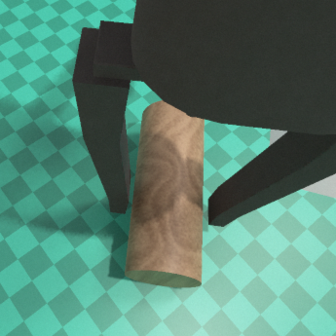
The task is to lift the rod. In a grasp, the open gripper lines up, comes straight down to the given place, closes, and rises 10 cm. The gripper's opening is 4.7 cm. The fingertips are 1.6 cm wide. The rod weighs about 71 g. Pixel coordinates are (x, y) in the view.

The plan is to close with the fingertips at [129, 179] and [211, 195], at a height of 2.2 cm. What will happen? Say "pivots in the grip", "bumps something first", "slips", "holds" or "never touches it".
holds
